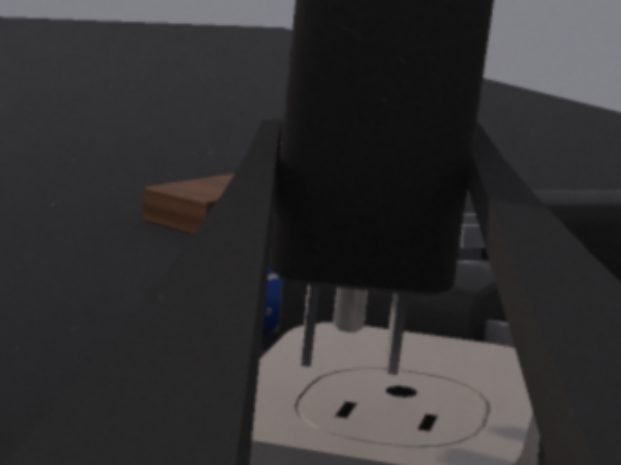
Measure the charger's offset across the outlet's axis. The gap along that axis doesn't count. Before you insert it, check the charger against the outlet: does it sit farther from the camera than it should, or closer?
Closer
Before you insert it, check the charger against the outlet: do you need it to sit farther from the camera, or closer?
Farther
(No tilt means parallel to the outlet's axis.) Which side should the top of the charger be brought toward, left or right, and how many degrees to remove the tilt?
Left, 3°
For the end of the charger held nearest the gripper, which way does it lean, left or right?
right
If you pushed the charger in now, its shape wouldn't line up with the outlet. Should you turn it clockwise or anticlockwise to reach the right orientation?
Turn it clockwise.
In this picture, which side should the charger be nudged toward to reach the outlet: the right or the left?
It should be nudged toward the right.
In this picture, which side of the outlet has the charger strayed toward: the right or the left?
It has strayed toward the left.
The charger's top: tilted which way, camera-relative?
Toward the camera.
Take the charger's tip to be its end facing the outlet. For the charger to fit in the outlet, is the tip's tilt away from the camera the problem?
Yes
